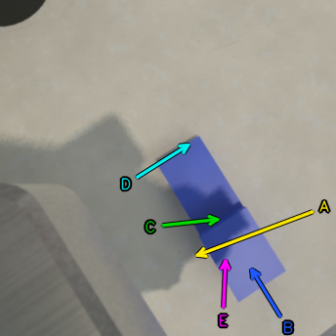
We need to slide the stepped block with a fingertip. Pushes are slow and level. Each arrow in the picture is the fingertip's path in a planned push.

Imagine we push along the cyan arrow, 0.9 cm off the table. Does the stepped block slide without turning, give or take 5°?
No
